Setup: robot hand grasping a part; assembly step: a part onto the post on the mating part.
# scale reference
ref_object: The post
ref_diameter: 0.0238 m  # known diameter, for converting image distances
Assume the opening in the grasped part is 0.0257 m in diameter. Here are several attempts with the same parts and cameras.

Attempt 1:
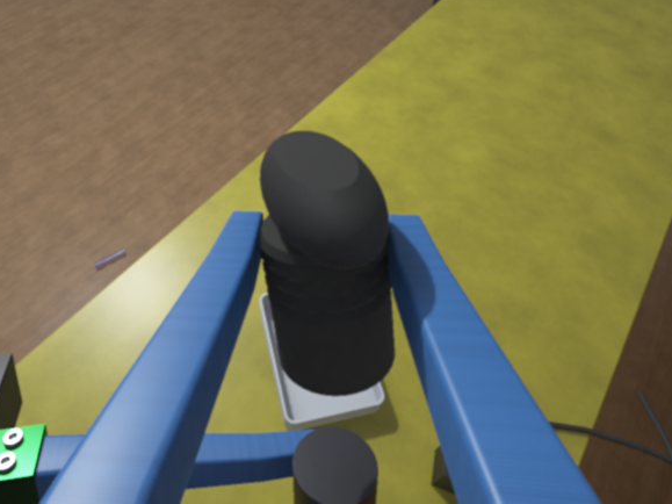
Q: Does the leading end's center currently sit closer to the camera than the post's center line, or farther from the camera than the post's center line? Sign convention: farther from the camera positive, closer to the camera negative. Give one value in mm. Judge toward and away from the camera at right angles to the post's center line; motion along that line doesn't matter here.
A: 5.1
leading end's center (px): (336, 350)
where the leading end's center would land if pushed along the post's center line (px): (334, 447)
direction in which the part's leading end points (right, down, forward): [0.15, 0.92, 0.37]

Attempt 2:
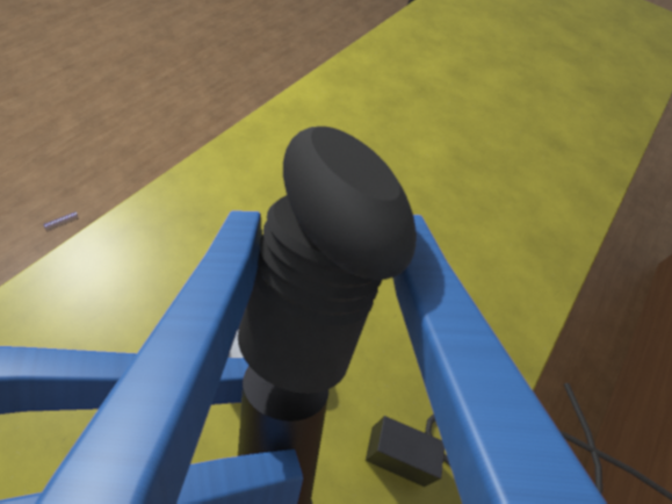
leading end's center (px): (293, 346)
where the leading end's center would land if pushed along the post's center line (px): (288, 383)
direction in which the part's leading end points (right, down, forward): [-0.21, 0.90, 0.39]

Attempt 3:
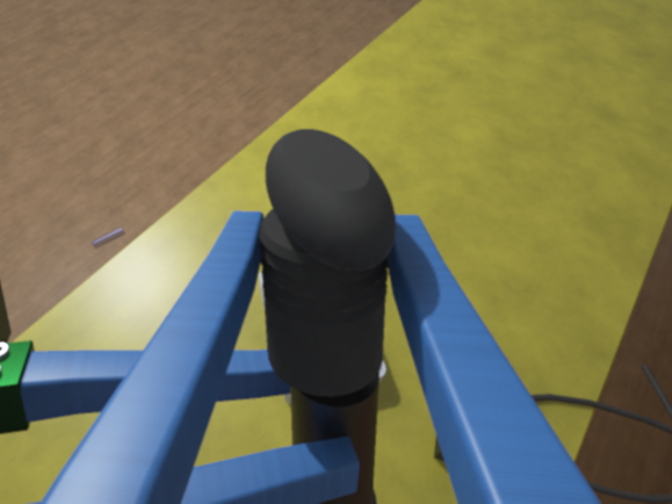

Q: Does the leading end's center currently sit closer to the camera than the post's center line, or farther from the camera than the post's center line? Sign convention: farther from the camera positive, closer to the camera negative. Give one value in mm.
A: 0.3
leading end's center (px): (324, 350)
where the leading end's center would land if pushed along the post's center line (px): (324, 368)
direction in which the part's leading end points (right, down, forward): [0.05, 0.92, 0.38]

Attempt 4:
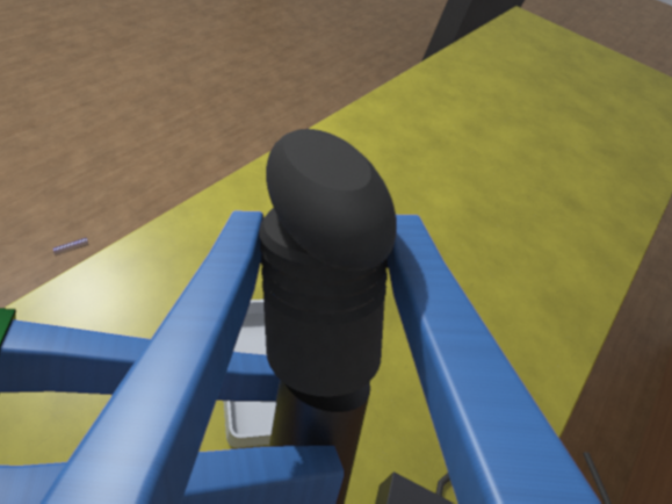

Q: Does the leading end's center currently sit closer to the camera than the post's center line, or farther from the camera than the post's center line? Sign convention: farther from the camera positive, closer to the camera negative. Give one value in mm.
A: 1.0
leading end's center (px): (322, 350)
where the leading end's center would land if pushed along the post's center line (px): (318, 372)
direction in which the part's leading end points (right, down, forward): [0.04, 0.93, 0.38]

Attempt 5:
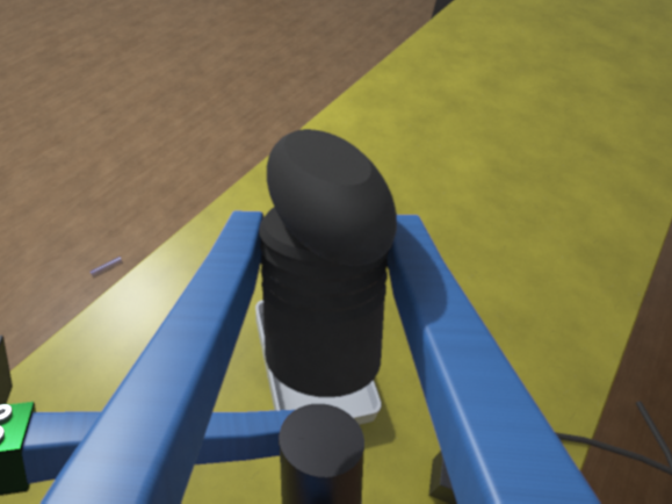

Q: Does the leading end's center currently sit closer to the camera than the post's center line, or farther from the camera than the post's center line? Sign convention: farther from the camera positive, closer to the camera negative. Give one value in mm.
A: 0.1
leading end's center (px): (322, 352)
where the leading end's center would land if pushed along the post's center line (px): (321, 436)
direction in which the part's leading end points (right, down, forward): [0.03, 0.94, 0.35]

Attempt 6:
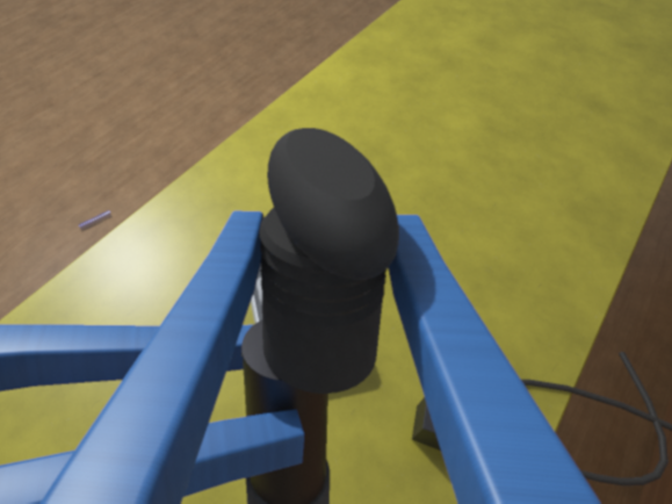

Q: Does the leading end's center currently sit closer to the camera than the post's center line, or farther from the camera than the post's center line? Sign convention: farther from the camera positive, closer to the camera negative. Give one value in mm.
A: -0.8
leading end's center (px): (319, 346)
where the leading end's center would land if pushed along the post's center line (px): (319, 348)
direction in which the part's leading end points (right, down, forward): [0.02, 0.90, 0.43]

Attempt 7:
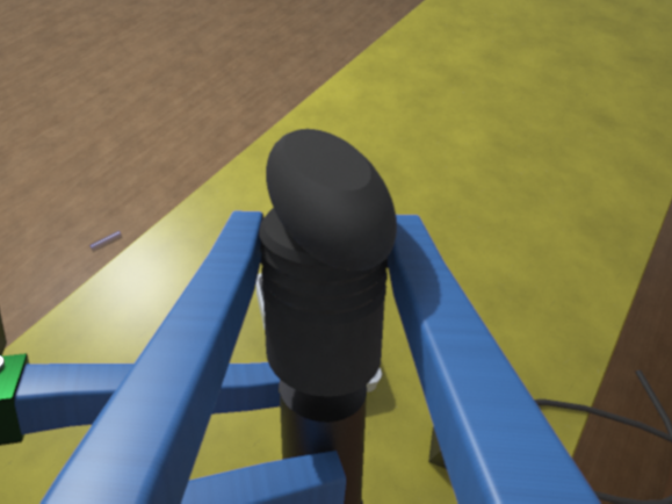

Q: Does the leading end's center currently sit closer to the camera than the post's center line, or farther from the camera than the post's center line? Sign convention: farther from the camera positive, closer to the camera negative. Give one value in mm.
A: 0.0
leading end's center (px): (322, 350)
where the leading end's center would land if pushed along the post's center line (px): (322, 384)
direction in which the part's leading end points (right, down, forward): [0.04, 0.93, 0.38]

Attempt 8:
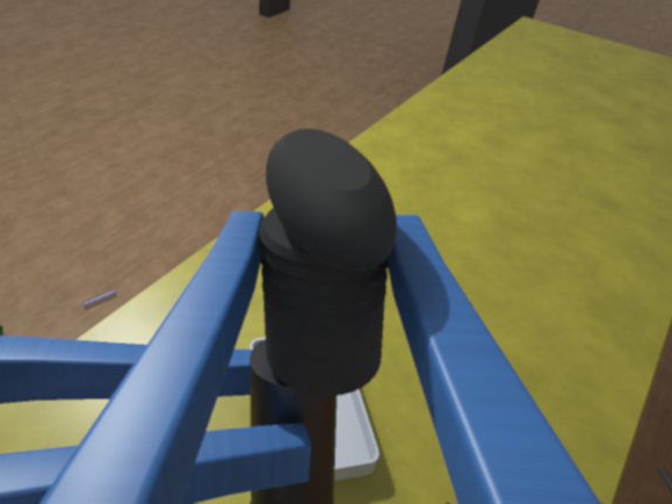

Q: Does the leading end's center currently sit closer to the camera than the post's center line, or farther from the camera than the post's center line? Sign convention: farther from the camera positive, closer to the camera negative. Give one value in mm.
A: -1.3
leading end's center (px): (322, 350)
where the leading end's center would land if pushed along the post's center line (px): (322, 362)
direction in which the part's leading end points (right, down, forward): [0.04, 0.93, 0.38]
